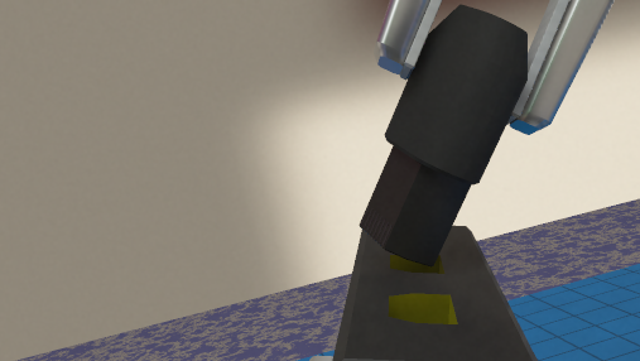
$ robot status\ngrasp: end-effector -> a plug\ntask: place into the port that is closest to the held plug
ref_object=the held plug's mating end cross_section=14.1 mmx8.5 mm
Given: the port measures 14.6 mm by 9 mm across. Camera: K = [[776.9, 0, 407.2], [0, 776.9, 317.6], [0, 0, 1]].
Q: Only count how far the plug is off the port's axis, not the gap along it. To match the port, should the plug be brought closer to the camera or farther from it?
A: Farther

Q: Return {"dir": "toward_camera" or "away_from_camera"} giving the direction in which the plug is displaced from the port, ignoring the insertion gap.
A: {"dir": "toward_camera"}

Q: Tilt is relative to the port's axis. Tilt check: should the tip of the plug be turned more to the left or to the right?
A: right

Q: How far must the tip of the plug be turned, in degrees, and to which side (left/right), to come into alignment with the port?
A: 21.2 degrees, right

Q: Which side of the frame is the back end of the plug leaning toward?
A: Right

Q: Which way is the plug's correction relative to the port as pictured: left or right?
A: Right
